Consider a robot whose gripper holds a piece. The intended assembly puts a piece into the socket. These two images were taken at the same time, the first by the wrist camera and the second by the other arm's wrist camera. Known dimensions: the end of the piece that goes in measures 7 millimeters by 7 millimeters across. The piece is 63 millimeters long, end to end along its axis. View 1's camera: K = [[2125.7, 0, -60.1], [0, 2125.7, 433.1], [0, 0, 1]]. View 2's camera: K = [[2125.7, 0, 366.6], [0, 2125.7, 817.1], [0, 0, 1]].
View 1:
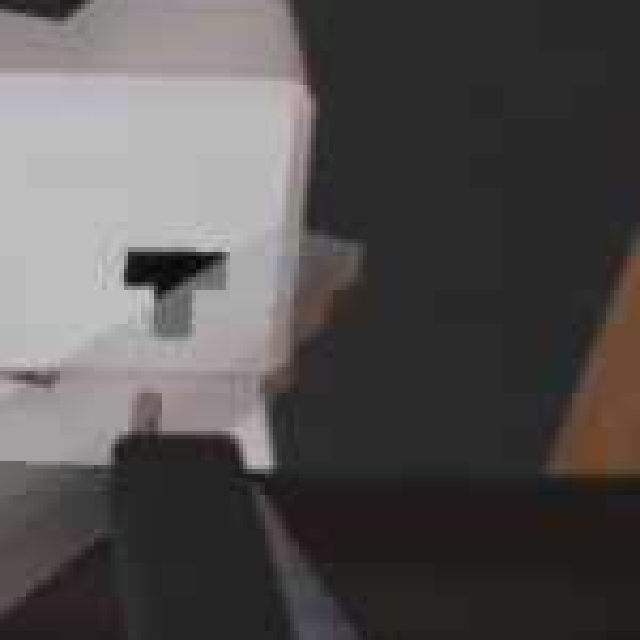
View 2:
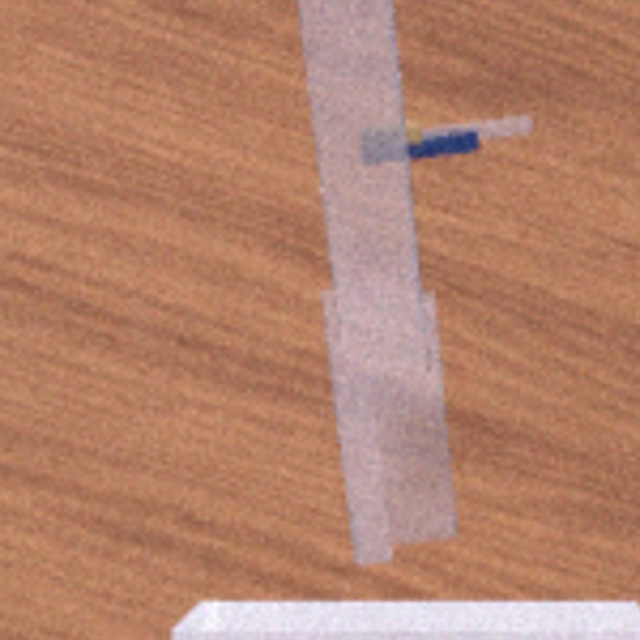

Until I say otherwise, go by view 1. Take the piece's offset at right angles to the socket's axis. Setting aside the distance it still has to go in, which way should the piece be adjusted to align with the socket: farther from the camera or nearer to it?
Farther

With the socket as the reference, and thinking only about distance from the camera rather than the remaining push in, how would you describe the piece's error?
Closer to the camera than the target

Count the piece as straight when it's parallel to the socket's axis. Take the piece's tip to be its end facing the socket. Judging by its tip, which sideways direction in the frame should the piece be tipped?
Left

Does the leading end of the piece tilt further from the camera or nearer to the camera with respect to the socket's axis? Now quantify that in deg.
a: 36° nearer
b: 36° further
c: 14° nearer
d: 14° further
d

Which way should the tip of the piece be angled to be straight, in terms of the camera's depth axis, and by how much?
Toward the camera, 14°

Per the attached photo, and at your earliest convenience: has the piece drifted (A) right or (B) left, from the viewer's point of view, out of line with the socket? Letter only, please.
A

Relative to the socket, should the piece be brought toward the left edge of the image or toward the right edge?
It should be brought toward the left edge.
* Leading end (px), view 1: [316, 277]
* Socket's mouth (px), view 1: [173, 294]
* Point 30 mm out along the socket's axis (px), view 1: [191, 512]
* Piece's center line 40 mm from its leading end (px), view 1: [41, 470]
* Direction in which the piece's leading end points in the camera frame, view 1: [0.55, -0.35, 0.75]
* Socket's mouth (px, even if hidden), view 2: [484, 611]
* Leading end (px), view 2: [405, 536]
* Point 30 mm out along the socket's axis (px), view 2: [486, 124]
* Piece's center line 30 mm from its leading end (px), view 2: [353, 87]
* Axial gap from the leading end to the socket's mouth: 5.3 mm
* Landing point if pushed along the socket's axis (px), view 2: [405, 615]
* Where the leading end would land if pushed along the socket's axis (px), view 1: [309, 244]

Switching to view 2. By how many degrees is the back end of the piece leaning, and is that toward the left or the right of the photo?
5°, toward the left.

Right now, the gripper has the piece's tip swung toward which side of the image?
Right
